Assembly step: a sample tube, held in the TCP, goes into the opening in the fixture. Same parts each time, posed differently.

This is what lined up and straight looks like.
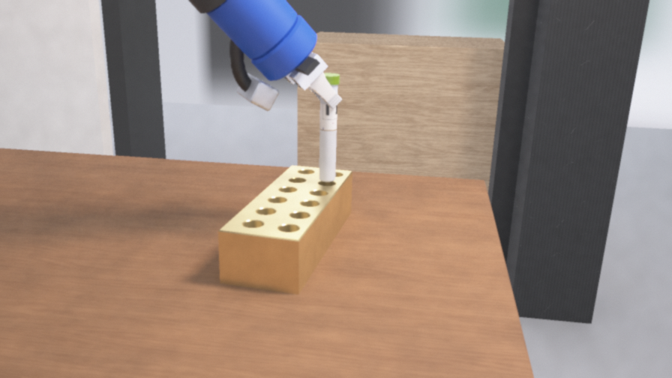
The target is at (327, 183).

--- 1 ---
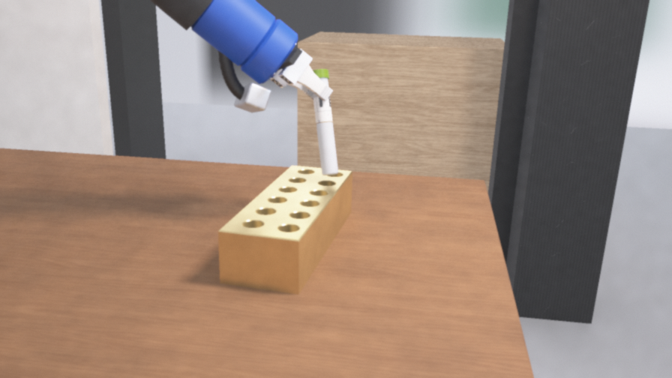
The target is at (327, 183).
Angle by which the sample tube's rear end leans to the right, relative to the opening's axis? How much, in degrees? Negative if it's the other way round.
-8
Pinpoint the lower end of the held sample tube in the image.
(330, 174)
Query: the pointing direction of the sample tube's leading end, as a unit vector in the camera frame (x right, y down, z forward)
[0.11, 0.99, -0.02]

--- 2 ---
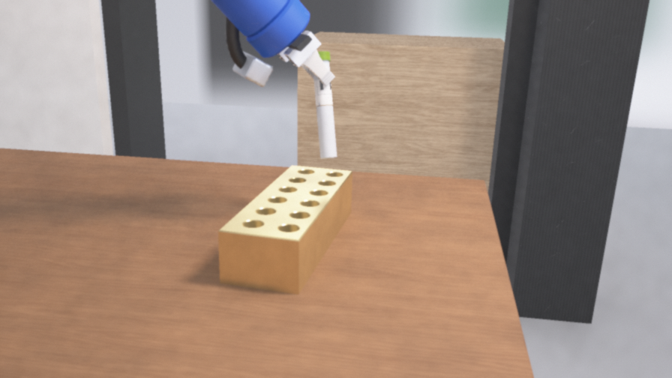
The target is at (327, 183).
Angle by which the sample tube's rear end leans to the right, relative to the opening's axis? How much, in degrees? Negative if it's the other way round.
-6
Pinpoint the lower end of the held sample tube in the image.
(328, 158)
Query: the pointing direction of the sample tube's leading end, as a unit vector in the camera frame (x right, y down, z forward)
[0.08, 1.00, 0.04]

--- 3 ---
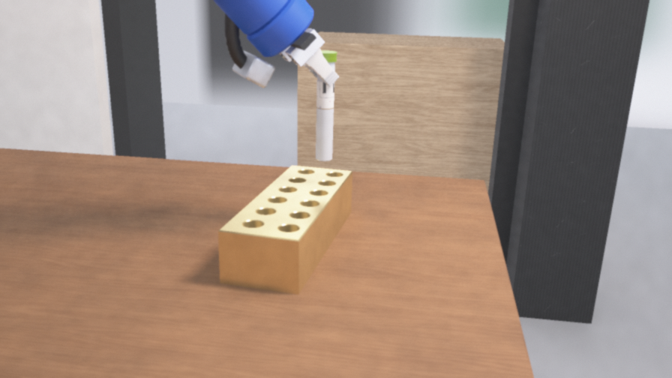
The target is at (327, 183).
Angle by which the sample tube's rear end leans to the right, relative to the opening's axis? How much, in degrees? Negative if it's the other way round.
0
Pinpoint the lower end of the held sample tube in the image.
(323, 159)
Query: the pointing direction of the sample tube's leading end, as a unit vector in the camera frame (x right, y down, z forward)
[-0.03, 0.94, 0.34]

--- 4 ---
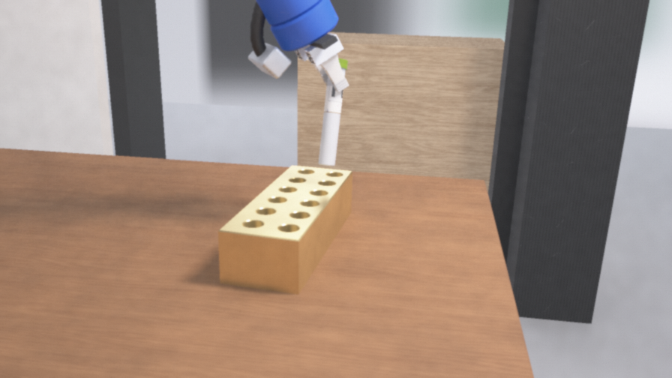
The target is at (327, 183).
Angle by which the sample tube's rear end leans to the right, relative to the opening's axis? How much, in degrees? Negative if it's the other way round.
5
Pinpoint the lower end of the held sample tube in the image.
(326, 165)
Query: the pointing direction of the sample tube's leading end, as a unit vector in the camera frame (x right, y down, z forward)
[-0.11, 0.99, 0.04]

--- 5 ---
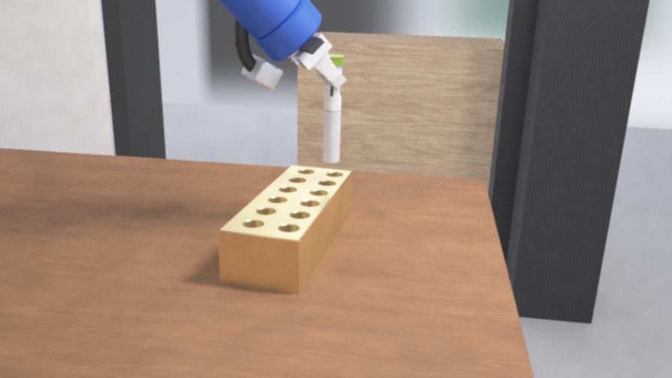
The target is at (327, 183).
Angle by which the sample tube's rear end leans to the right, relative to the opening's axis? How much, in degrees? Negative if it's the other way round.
0
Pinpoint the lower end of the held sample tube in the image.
(331, 161)
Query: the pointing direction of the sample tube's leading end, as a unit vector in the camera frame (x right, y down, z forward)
[-0.02, 0.94, 0.33]

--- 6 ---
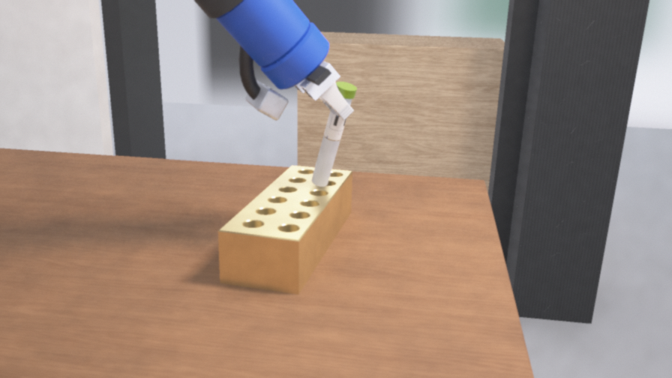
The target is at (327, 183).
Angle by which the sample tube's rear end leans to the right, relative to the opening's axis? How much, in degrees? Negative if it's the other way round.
13
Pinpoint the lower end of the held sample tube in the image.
(319, 182)
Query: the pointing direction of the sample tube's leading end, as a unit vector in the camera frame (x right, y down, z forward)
[-0.25, 0.84, 0.49]

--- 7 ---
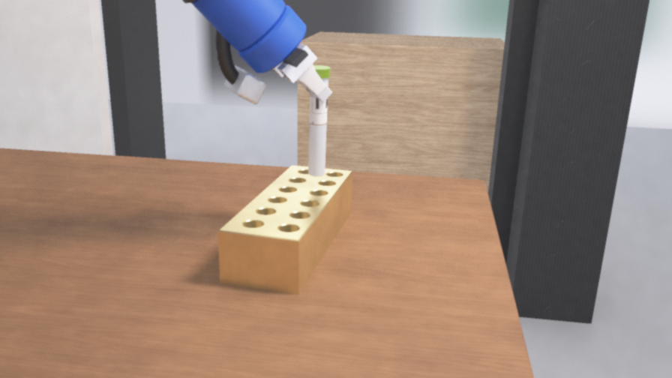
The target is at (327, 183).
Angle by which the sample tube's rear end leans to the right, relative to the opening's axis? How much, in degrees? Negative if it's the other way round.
1
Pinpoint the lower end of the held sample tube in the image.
(316, 174)
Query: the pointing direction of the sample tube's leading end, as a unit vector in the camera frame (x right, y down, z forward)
[-0.04, 0.93, 0.37]
